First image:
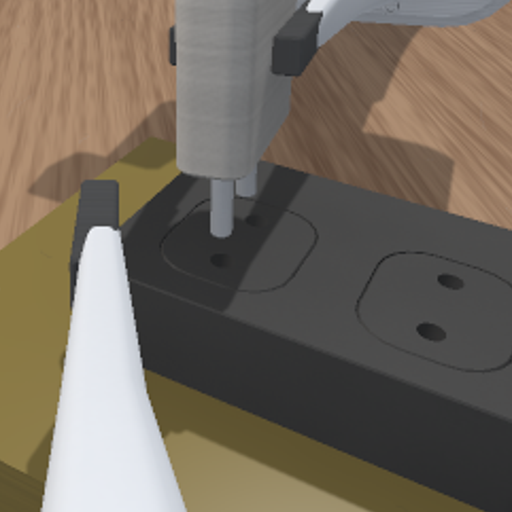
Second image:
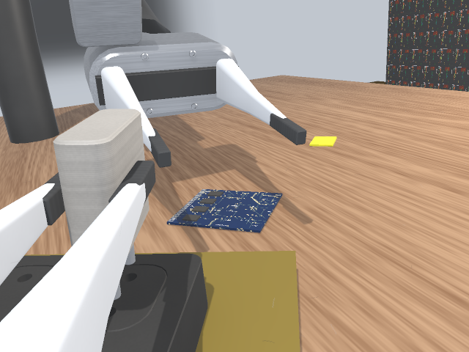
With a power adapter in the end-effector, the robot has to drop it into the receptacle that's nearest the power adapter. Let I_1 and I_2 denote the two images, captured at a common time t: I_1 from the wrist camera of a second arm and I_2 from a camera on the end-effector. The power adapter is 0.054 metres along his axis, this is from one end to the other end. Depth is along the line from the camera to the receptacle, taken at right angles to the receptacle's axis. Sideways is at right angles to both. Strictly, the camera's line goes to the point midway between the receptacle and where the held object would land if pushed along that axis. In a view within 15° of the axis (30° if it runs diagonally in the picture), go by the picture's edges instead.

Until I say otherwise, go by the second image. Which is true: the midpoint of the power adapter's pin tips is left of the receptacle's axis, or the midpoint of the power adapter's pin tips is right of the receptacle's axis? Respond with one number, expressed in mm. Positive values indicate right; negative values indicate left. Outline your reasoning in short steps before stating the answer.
Bottom at [122, 278], receptacle at [119, 293]
Gap along the axis ≈ 6.2 mm
Pushed straight in, it lands at [125, 293]
Its miss has a component of 6.2 px right
Scale that way ≈ 3.09 px/mm
Offset = 6.2 / 3.09 = 2.0 mm
Answer: 2.0
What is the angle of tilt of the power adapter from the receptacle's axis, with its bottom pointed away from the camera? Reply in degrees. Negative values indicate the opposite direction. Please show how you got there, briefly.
Bottom at [122, 278]
50 mm back along its center line: [104, 134]
If it were straight, that would be at [89, 134]
The difference has a component of 1.8 px towards the camera
At about 0.68 px/mm, that's 1.8 / 0.68 = 2.6 mm
Its back end leans asin(2.6 / 50) = 3° that way, so its bottom points away from the camera
Answer: 3
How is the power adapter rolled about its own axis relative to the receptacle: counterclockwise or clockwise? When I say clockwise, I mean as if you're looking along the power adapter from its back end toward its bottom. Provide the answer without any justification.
counterclockwise
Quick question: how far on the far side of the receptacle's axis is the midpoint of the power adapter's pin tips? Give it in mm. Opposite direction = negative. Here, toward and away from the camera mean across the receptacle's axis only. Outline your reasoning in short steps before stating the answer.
The second image: bottom at [122, 278], receptacle at [119, 293]
The first image: bottom at [233, 213], receptacle at [240, 239]
Let g be the gap along the axis, d the offset away from the second image's camera, and s the offset to the right in the second image
s ≈ 2.0 mm
In the second image it looks 4.6 mm out along the axis: 0.84 g + 0.55 d = 4.6
In the first image it looks 5.5 mm out along the axis: 0.85 g - 0.52 d - 0.1 s = 5.5
Solving: g = 6.1 mm, d = -1.0 mm
Answer: -1.0
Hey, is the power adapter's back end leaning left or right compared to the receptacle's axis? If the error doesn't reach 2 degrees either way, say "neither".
right
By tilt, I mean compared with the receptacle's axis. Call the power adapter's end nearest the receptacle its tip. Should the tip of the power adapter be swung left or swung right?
It should be swung right.
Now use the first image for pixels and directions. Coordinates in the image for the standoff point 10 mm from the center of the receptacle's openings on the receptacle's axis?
[246, 200]
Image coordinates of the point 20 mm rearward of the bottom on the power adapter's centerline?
[237, 126]
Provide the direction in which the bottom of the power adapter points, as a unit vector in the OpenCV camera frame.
[0.03, 0.88, 0.47]
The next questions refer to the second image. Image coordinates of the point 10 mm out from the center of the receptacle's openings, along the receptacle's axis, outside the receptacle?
[113, 268]
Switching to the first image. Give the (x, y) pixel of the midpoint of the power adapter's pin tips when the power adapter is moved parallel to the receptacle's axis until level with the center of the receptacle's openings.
[230, 237]
